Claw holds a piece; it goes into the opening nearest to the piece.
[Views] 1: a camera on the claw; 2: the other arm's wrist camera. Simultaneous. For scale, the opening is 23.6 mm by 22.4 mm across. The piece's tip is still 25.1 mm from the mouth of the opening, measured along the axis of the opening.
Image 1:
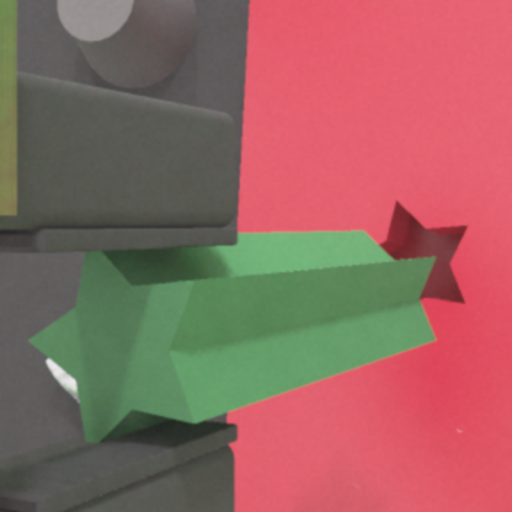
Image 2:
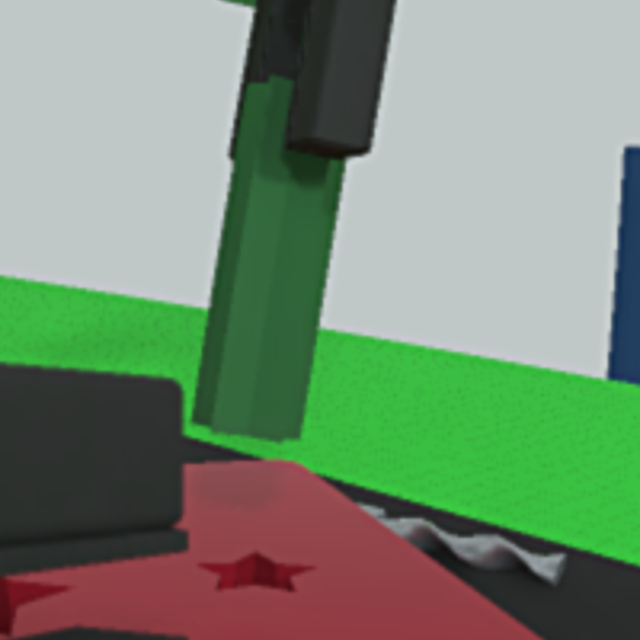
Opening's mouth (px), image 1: (413, 262)
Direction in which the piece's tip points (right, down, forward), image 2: [-0.16, 0.98, 0.09]
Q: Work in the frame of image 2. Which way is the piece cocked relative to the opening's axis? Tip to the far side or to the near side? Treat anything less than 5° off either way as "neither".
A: Near side
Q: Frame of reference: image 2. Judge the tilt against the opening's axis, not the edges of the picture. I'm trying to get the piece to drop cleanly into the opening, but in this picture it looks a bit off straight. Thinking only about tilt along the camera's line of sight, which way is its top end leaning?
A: Away from the camera
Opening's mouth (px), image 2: (255, 572)
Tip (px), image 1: (383, 296)
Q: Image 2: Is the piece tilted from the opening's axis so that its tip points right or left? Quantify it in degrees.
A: Left, 7°
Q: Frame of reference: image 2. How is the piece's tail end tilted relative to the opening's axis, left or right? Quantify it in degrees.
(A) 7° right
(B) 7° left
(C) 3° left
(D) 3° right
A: A
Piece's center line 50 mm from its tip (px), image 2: (289, 167)
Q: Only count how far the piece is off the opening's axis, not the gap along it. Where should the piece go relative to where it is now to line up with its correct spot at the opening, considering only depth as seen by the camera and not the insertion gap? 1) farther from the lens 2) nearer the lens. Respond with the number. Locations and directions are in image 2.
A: 2
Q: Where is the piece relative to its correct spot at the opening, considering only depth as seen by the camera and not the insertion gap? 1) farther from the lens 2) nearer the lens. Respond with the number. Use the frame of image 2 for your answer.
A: 1
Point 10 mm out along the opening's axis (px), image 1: (402, 260)
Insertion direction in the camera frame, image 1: [0.25, 0.09, 0.96]
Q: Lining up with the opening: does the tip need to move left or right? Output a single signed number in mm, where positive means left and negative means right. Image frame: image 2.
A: -2
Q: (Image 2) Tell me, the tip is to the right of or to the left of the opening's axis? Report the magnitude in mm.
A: Left, 2 mm
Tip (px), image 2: (245, 433)
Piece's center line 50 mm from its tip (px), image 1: (205, 329)
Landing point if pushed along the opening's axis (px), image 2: (242, 561)
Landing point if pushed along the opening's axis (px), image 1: (414, 298)
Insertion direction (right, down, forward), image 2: [-0.04, 0.97, 0.24]
